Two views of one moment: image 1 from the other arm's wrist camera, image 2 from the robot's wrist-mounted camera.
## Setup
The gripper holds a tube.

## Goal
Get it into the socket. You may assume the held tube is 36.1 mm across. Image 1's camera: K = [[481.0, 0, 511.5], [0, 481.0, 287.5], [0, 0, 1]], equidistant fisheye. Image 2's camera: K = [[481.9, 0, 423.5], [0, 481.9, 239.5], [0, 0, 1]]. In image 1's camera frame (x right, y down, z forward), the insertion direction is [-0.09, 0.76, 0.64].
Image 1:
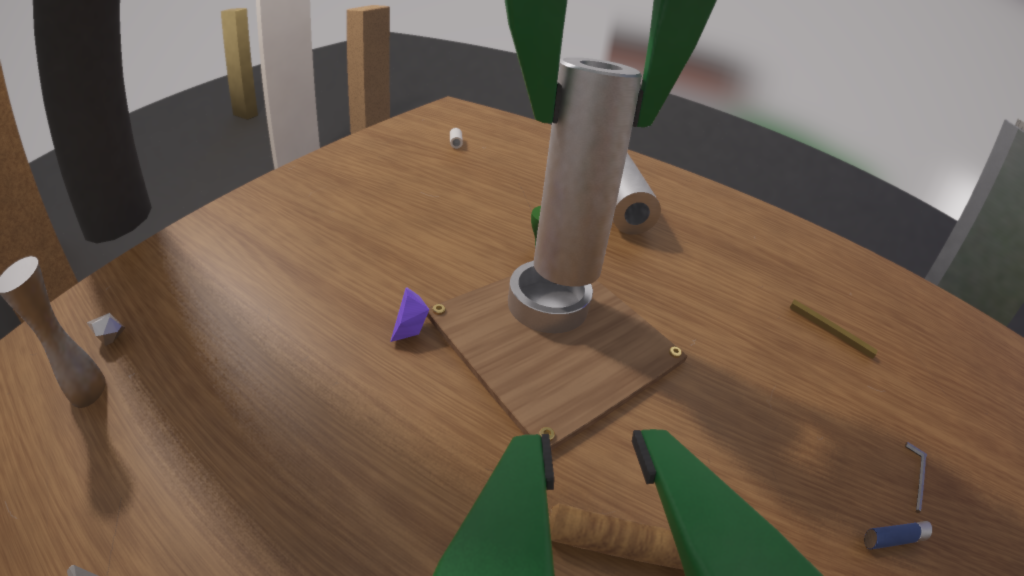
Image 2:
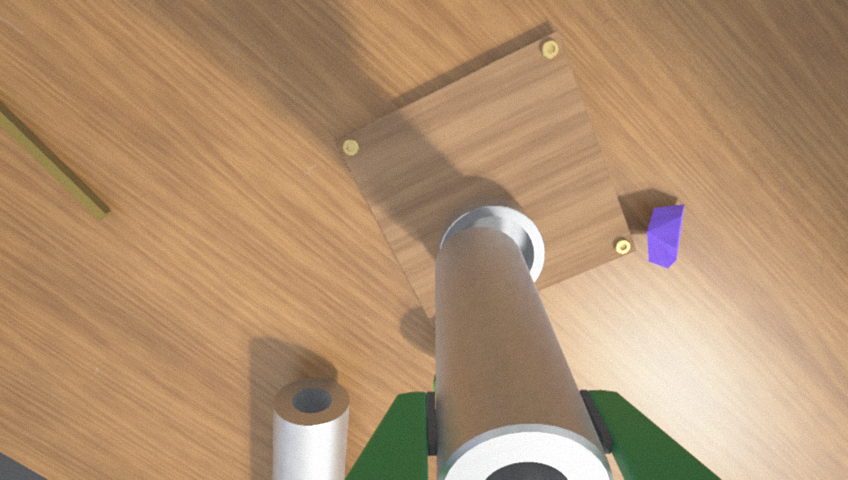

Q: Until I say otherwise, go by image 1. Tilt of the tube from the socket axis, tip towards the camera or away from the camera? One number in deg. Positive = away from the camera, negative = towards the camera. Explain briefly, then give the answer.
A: If it were straight, the tube would be seen about 54° from end-on
It's seen about 57° from end-on
Its back end leans 57 - 54 = 3° away from the camera, so its tip points towards the camera
Answer: -3
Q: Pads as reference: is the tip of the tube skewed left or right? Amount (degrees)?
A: Left, 2 degrees
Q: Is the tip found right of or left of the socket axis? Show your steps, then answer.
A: Tip at [567, 266], socket at [551, 284]
Gap along the axis ≈ 12.3 mm
Pushed straight in, it lands at [563, 284]
Its miss has a component of 11.3 px right
Scale that way ≈ 1.84 px/mm
Offset = 11.3 / 1.84 = 6.1 mm
Answer: Right
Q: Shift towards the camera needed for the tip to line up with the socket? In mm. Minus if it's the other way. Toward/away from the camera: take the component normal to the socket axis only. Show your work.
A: Image 1: tip at [567, 266], socket at [551, 284]
Image 2: tip at [479, 268], socket at [491, 257]
Let g be the gap along the axis, d the offset away from image 1's camera, and s the offset to the right in image 1
s ≈ 6.1 mm
In image 1 it looks 11.2 mm out along the axis: 0.78 g + 0.62 d - 0.01 s = 11.2
In image 2 it looks -6.3 mm across the axis (right is positive): -0.67 d - 0.75 s = -6.3
Solving: g = 12.4 mm, d = 2.6 mm
Answer: 2.6
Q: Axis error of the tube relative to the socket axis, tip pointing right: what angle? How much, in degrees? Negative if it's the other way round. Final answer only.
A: 1
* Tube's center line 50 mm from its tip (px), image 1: [582, 179]
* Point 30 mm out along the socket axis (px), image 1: [560, 238]
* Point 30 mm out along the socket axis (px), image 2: [501, 286]
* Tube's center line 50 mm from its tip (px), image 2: [493, 339]
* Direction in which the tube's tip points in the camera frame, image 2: [0.02, -0.39, 0.92]
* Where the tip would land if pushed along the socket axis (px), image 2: [476, 257]
